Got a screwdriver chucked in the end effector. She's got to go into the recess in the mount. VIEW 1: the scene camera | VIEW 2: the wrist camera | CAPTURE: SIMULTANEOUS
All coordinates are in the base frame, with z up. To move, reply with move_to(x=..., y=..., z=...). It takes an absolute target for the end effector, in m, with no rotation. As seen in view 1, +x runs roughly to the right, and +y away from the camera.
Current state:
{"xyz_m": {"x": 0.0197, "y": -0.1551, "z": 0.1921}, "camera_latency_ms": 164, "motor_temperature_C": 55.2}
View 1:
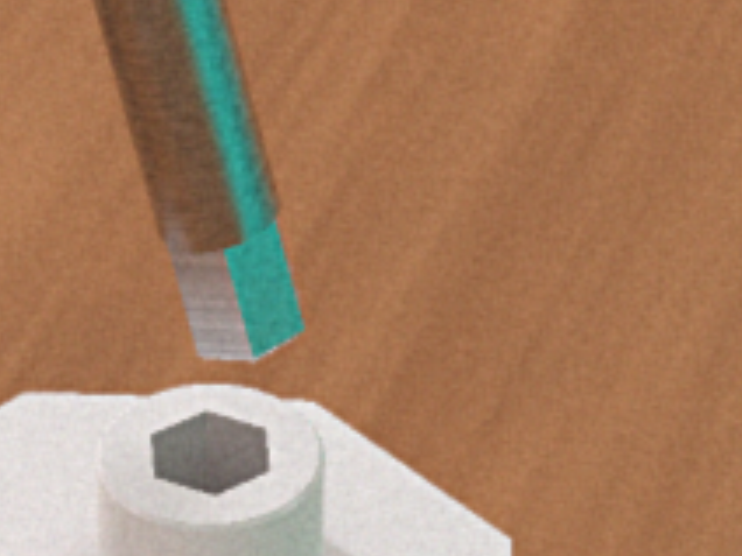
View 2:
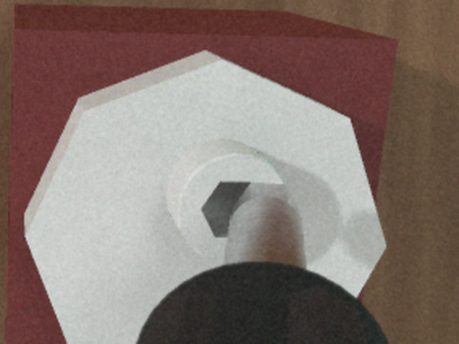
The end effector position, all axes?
{"x": 0.0197, "y": -0.1551, "z": 0.1921}
